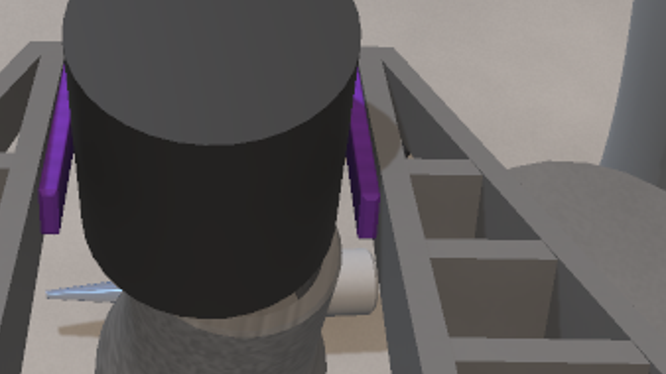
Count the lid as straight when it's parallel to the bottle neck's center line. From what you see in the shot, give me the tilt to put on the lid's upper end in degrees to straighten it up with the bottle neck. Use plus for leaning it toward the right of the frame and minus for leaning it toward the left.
5°
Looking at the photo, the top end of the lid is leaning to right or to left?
left
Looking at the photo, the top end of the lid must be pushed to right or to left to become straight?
right
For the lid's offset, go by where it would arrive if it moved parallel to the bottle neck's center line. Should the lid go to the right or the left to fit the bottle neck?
It should go to the right.
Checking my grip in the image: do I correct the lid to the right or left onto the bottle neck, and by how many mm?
Right, 3 mm
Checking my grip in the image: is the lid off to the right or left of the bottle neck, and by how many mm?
Left, 3 mm
